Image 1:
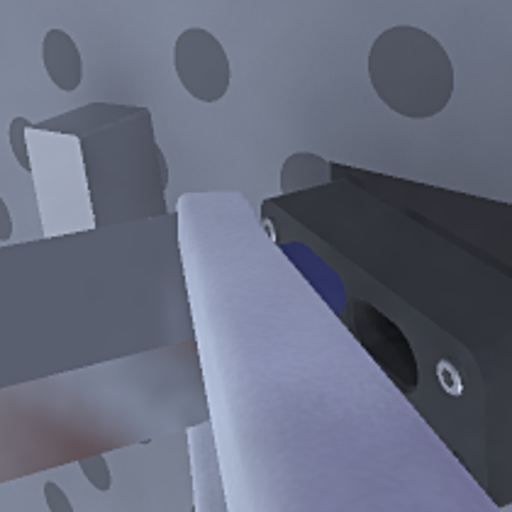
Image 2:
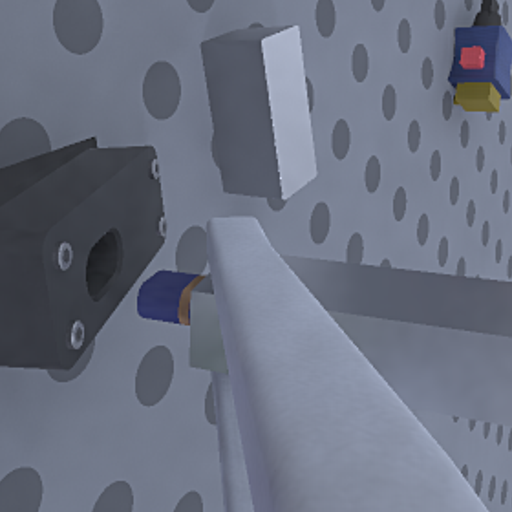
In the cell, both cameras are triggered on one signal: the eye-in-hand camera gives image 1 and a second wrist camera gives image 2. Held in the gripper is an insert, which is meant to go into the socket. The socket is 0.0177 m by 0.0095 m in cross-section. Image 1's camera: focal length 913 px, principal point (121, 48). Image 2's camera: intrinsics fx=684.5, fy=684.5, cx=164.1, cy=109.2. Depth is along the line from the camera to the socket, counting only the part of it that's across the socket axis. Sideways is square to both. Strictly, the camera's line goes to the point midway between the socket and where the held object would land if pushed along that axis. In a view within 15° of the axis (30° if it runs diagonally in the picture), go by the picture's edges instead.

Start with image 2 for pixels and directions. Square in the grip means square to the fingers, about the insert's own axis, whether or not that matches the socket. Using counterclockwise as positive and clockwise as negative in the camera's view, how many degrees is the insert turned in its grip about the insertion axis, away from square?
-8°
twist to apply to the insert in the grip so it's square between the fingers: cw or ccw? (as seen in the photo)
ccw
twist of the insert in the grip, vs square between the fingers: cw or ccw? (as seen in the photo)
cw
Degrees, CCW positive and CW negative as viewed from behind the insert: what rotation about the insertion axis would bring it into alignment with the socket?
8°
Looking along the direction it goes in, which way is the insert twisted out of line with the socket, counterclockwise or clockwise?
It's twisted 8° clockwise out of line.
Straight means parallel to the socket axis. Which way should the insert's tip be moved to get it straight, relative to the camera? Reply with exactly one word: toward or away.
toward
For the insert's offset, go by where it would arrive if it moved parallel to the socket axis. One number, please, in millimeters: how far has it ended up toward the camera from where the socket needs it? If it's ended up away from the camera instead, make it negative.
-10 mm
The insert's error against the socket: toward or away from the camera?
Away
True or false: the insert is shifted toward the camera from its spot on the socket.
False
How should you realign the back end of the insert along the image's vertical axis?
Tilt it up
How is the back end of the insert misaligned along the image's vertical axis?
Tilted down
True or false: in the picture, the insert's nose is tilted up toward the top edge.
True
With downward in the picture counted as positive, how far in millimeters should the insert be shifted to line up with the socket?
-6 mm
